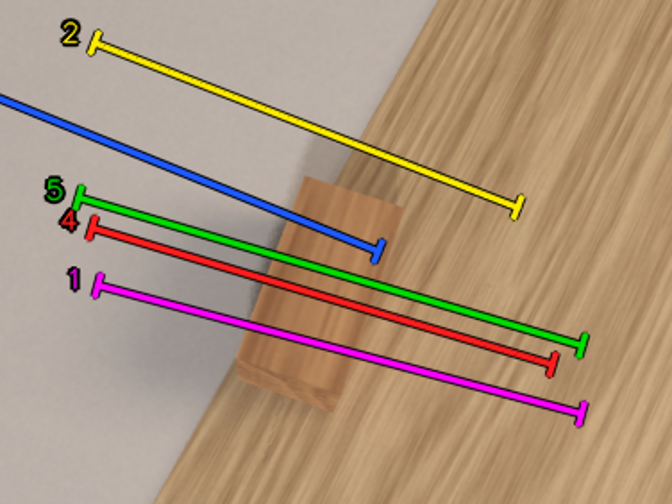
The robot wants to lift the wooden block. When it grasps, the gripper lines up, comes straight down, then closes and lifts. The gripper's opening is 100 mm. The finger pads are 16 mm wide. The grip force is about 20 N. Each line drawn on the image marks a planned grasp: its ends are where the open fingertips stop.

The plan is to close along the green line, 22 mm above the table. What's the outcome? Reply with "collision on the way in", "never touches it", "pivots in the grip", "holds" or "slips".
never touches it
